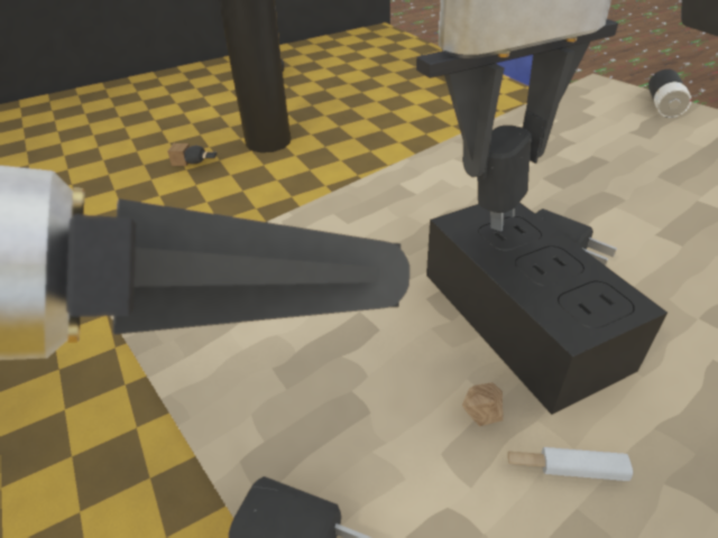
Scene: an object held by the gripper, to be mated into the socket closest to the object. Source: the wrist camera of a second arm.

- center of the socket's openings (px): [509, 232]
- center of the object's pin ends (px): [502, 222]
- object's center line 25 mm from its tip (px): [503, 184]
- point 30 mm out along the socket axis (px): [519, 183]
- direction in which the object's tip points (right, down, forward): [0.19, 0.70, 0.69]
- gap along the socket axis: 2.8 mm
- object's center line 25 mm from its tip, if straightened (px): [509, 182]
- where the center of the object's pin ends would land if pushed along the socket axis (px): [501, 226]

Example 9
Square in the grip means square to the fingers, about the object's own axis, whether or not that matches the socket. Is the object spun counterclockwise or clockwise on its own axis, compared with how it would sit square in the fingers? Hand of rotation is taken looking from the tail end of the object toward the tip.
counterclockwise

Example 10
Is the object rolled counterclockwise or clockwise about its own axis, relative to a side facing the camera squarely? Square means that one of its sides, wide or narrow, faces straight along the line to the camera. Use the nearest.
clockwise

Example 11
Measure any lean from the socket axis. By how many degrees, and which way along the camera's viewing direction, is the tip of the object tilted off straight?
6° away from the camera

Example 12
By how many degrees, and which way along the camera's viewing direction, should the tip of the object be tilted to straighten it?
6° toward the camera

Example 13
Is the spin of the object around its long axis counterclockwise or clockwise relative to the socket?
counterclockwise

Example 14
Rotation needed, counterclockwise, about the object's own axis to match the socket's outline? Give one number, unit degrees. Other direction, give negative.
-25

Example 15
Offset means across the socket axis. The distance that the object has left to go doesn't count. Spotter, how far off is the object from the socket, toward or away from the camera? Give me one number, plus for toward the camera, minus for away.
-4.3 mm

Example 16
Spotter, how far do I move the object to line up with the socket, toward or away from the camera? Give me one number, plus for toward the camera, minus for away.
+4.3 mm

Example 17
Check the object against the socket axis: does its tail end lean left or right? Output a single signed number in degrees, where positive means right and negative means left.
-7

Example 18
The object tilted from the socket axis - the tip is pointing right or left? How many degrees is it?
7 degrees right
